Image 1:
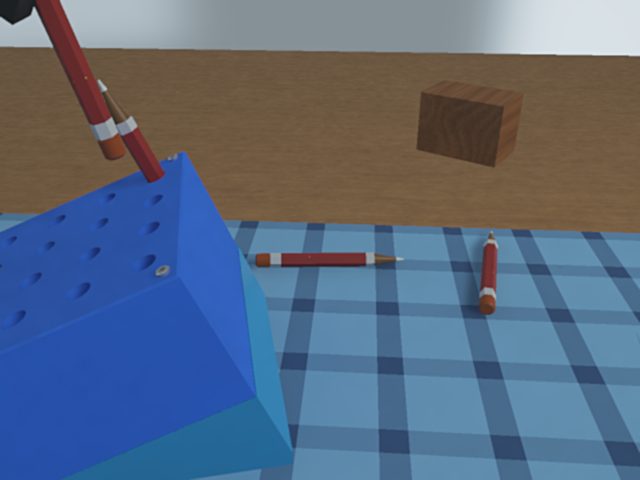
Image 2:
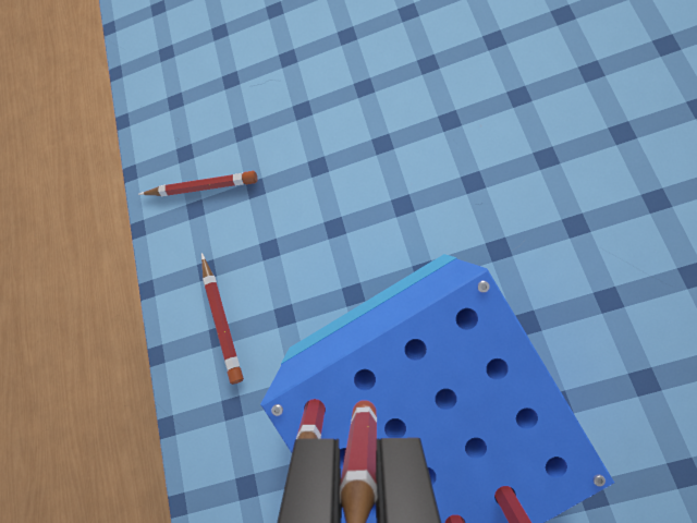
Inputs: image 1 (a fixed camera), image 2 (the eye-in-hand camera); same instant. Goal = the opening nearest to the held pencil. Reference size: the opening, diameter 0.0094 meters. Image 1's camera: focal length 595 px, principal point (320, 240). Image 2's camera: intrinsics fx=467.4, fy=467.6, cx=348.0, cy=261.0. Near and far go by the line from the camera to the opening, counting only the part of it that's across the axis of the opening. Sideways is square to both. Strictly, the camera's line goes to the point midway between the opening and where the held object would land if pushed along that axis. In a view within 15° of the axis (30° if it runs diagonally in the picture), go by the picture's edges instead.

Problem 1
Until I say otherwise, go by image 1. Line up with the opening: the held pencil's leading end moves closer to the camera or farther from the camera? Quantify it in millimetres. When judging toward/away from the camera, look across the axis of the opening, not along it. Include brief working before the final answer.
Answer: Image 1: leading end at (116, 156), opening at (152, 200)
Image 2: leading end at (364, 411), opening at (364, 379)
Let g be the gap along the axis, d the offset away from image 1's camera, and s the offset to the right in image 1
s ≈ -2.8 mm
In image 1 it looks 22.4 mm out along the axis: 0.94 g + 0.35 d = 22.4
In image 2 it looks -0.9 mm across the axis (right is positive): -0.72 d - 0.69 s = -0.9
Solving: g = 22.4 mm, d = 3.9 mm
Answer: closer, 3.9 mm
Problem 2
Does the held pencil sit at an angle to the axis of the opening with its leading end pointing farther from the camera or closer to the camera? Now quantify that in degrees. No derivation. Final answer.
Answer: farther, 4°
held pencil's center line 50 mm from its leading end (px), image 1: (60, 32)
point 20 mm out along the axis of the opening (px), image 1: (127, 160)
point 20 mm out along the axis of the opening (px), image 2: (365, 396)
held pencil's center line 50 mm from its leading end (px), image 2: (360, 459)
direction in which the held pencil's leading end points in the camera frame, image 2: [0.06, 0.06, 1.00]
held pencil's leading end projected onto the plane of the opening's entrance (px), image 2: (363, 390)
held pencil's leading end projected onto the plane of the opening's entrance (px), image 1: (144, 201)
